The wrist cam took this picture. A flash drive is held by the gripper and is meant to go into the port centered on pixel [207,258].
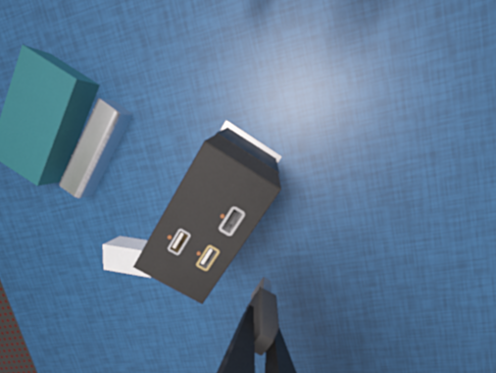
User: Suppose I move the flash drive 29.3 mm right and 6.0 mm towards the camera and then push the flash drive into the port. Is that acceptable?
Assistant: Not yet. That move goes the wrong way. Move the flash drive 29.3 mm left and 6.0 mm towards the camera. Then slide it straight in.
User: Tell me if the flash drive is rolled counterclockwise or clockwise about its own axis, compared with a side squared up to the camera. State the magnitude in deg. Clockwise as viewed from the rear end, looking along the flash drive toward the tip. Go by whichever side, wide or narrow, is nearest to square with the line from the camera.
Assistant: clockwise, 32°
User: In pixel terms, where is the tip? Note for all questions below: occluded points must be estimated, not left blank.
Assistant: (260, 287)
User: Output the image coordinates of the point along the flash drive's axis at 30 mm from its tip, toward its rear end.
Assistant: (261, 329)
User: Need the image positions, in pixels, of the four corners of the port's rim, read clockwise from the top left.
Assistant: (209, 246), (217, 251), (206, 269), (197, 264)
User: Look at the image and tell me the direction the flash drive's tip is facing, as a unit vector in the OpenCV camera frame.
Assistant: [0.00, -0.29, 0.96]
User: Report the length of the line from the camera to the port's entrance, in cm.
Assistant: 15.8 cm
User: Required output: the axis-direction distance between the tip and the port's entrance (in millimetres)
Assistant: 8.6 mm
